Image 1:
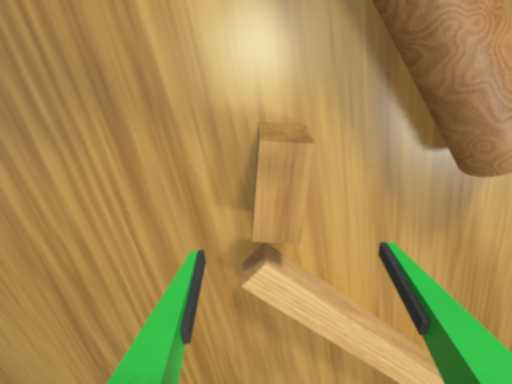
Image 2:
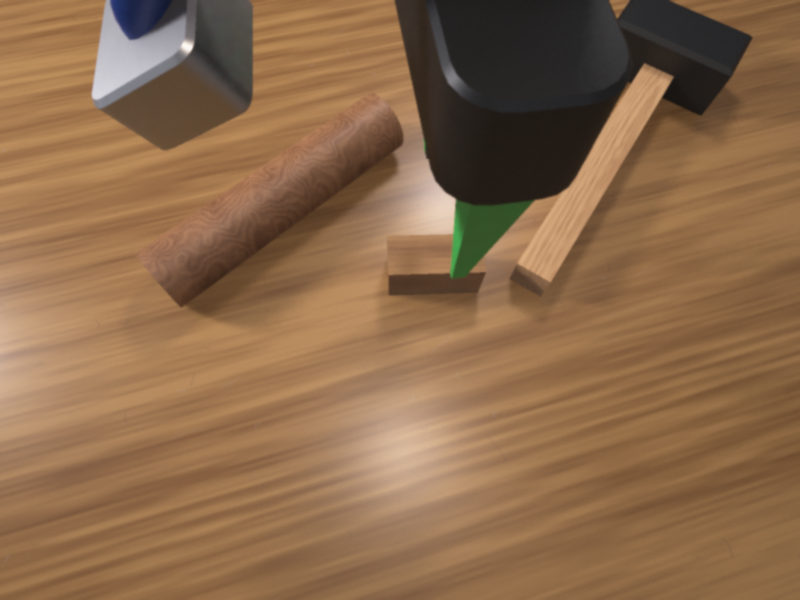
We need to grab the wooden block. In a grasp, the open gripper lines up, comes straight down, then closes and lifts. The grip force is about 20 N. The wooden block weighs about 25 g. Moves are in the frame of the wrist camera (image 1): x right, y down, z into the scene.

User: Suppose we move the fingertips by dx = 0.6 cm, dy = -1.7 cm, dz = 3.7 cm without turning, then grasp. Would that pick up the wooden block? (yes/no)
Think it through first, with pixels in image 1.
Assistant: Open fingertips: (229, 206) and (364, 200)
Their height above the table: 3.3 cm
Way in: clear.
Between the pads: nothing. They close 0.3 cm short of it.
Answer: no

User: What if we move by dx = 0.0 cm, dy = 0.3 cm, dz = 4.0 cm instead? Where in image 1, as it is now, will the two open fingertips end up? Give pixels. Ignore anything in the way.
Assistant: (217, 246) and (349, 240)

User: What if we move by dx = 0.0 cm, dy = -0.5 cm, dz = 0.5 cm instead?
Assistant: (207, 239) and (373, 231)

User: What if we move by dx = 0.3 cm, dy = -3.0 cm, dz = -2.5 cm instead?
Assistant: (204, 173) and (420, 163)

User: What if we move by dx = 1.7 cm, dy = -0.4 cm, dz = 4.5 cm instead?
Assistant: (251, 231) and (380, 225)
